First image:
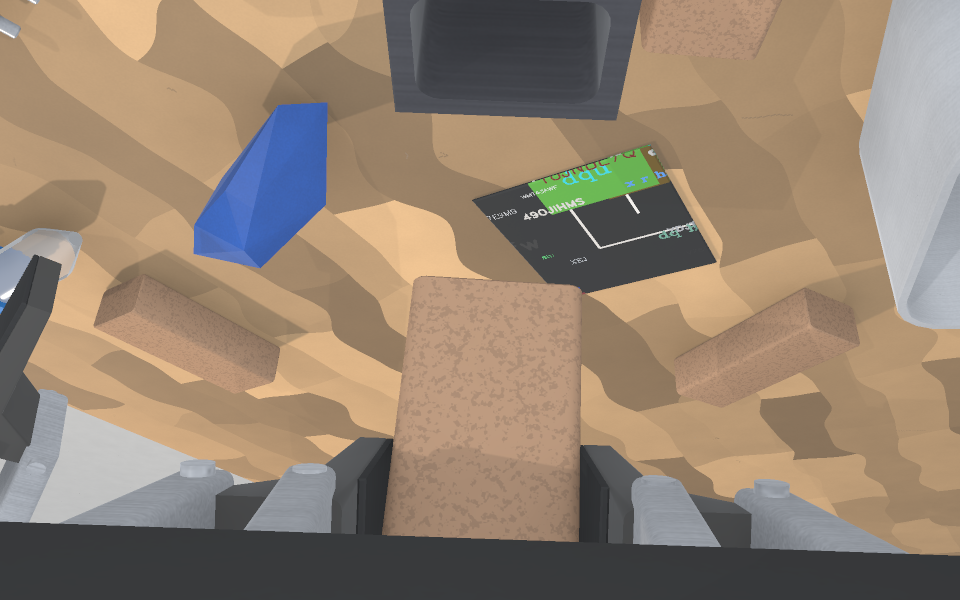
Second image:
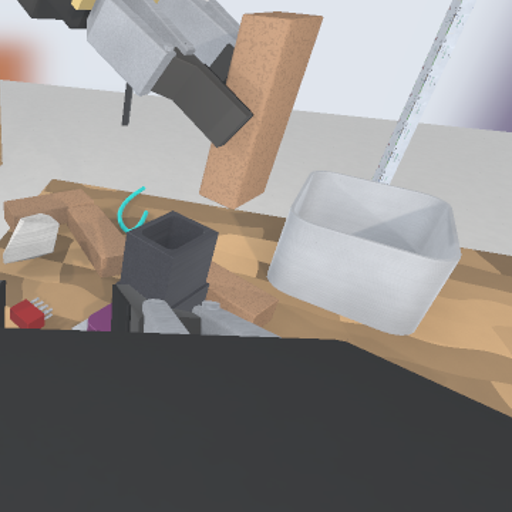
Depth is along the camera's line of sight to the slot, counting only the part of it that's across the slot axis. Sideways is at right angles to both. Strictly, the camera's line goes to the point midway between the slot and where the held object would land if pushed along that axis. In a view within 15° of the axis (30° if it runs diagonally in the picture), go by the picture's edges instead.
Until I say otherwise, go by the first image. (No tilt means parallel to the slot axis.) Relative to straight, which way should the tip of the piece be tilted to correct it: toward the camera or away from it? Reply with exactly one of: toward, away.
away
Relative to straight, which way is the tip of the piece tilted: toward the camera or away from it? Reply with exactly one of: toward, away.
toward
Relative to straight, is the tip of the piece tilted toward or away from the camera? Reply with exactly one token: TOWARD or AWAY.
TOWARD
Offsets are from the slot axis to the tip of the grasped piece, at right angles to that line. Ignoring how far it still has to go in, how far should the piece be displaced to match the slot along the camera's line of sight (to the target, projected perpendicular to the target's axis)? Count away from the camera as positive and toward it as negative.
-31 mm
